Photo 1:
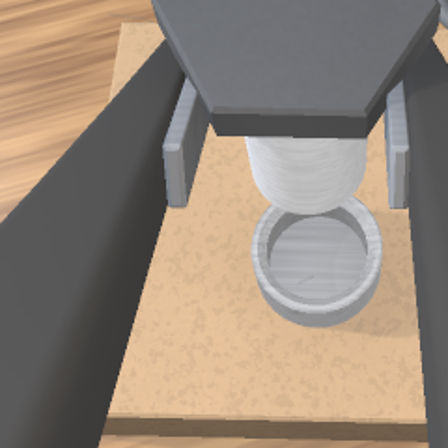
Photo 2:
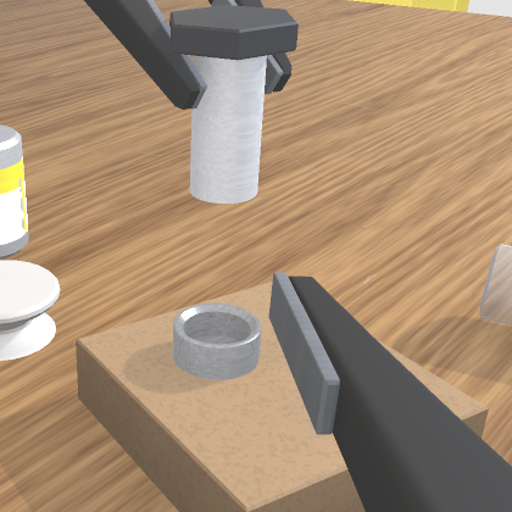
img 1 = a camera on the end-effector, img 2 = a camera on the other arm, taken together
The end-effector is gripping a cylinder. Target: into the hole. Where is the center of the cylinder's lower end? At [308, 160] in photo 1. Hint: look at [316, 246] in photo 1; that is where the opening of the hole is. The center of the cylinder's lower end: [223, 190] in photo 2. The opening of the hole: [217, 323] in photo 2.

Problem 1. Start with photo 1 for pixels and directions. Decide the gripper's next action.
It's lined up and straight, so push it straight in.
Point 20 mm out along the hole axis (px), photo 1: [313, 204]
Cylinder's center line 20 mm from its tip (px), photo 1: [303, 94]
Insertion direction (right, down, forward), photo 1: [-0.01, 0.50, 0.86]
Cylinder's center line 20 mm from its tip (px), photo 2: [227, 110]
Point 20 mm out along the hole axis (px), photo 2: [220, 255]
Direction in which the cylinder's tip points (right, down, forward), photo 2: [0.03, 0.88, 0.48]
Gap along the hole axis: 37.6 mm
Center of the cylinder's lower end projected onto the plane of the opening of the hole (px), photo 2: [216, 323]
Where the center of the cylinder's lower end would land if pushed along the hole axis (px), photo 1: [316, 247]
